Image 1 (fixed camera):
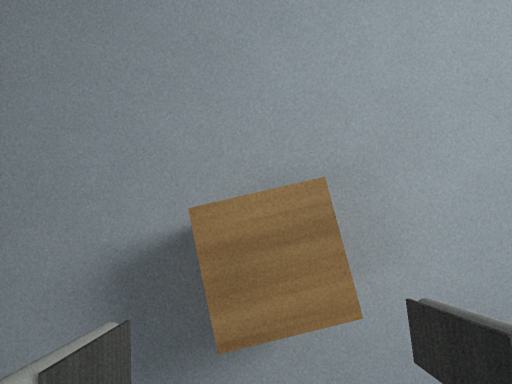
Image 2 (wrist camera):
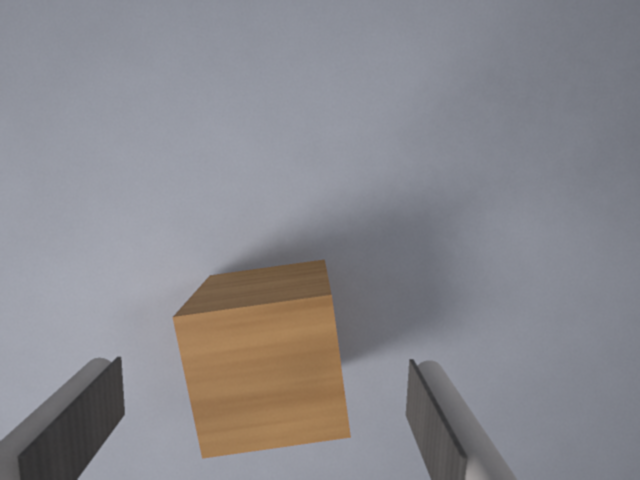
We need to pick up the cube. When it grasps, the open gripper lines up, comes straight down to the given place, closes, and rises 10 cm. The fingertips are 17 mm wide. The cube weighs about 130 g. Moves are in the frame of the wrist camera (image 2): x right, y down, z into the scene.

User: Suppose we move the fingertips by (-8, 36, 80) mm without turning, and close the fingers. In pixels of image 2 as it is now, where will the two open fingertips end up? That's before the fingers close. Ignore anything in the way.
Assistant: (187, 401) and (354, 402)

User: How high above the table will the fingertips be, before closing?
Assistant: 26 mm

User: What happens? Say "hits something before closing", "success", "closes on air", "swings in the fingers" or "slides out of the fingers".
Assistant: success
